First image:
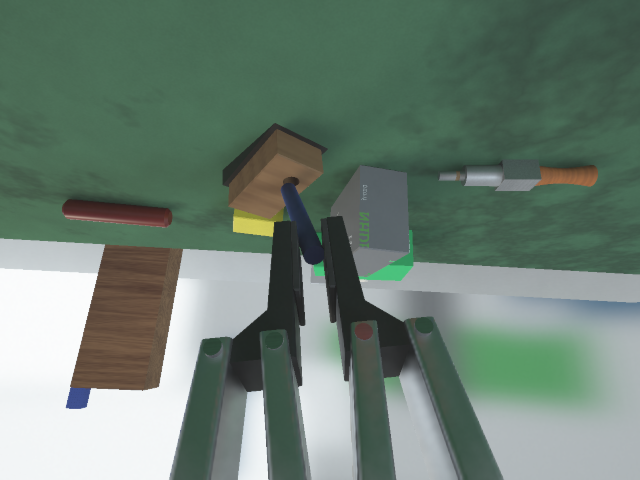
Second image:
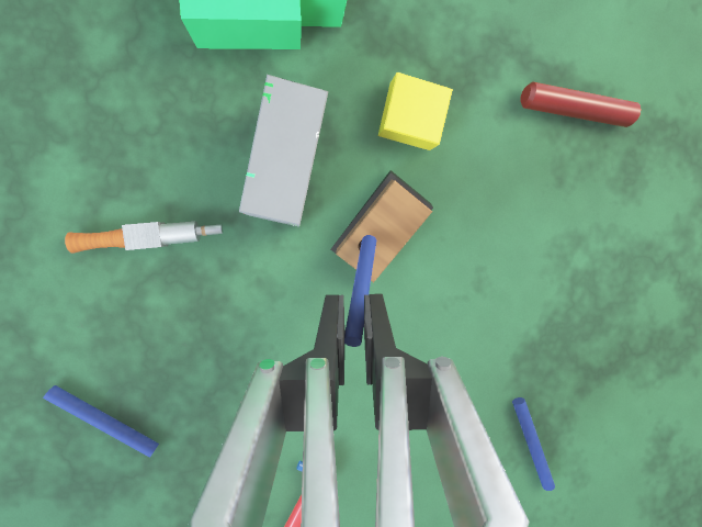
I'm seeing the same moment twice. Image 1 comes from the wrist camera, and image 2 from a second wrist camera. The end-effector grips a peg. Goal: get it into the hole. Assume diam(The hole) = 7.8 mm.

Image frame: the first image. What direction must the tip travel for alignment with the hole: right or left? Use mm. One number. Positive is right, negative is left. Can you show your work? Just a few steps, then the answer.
Tip at (288, 190), hole at (291, 181)
Gap along the axis ≈ 2.1 mm
Pushed straight in, it lands at (288, 186)
Its miss has a component of 3.2 px left
Scale that way ≈ 2.14 px/mm
Offset = 3.2 / 2.14 = 1.5 mm
Final answer: 1.5
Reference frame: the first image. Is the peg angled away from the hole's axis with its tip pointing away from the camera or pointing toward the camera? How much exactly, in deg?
Away, 33°
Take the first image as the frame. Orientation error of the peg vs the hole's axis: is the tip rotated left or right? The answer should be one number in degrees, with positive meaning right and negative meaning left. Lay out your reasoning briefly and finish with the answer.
Tip at (288, 190)
50 mm back along its center line: (309, 241)
If it were straight, that would be at (293, 291)
The difference has a component of 17.2 px right
At about 2.65 px/mm, that's 17.2 / 2.65 = 6.5 mm
Its rear end leans asin(6.5 / 50) = 7° that way, so its tip points left
Final answer: -7
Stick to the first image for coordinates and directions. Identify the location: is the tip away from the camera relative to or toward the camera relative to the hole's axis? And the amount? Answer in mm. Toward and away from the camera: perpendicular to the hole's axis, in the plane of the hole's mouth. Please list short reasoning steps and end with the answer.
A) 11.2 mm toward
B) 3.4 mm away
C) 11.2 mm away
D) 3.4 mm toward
Tip at (288, 190), hole at (291, 181)
Gap along the axis ≈ 2.1 mm
Pushed straight in, it lands at (288, 186)
Its miss has a component of 4.4 px away from the camera
Scale that way ≈ 1.29 px/mm
Offset = 4.4 / 1.29 = 3.4 mm
Final answer: B
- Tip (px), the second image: (369, 240)
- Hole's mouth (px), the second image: (365, 246)
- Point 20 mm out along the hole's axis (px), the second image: (367, 254)
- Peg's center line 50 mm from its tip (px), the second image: (355, 322)
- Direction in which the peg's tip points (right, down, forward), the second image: [0.14, -0.71, 0.68]
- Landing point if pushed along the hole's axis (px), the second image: (369, 239)
